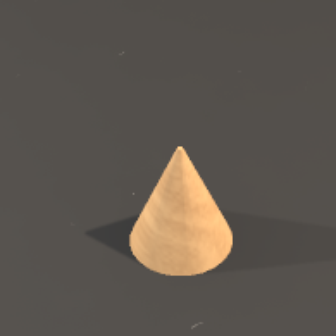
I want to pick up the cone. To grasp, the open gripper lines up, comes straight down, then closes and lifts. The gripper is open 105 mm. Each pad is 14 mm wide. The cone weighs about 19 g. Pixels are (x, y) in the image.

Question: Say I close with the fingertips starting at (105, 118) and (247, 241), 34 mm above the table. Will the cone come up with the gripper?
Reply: Yes
